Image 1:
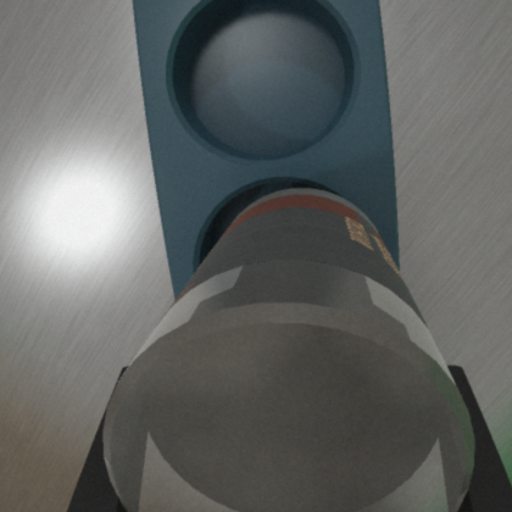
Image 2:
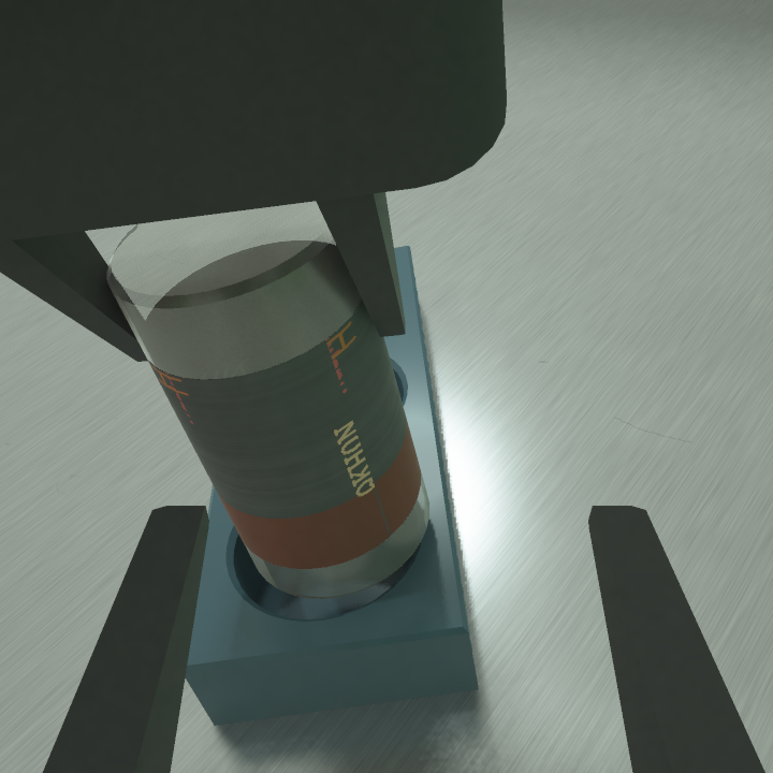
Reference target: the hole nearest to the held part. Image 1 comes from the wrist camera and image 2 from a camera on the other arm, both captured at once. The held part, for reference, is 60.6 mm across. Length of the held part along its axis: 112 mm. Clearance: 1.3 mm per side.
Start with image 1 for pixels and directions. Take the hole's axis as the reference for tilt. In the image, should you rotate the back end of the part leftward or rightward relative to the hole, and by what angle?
Rightward, 3.1°
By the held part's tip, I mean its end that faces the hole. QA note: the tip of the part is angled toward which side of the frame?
Right
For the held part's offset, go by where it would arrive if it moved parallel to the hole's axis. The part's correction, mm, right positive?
-6.4 mm
